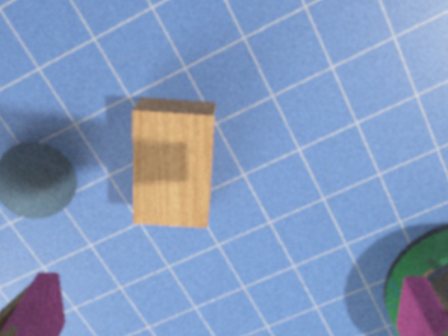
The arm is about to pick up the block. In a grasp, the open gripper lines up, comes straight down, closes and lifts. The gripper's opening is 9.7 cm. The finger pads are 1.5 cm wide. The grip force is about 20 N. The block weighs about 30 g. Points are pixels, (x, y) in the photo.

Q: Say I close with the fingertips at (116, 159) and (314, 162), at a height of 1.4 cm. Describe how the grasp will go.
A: It's held firmly, and lifts cleanly.
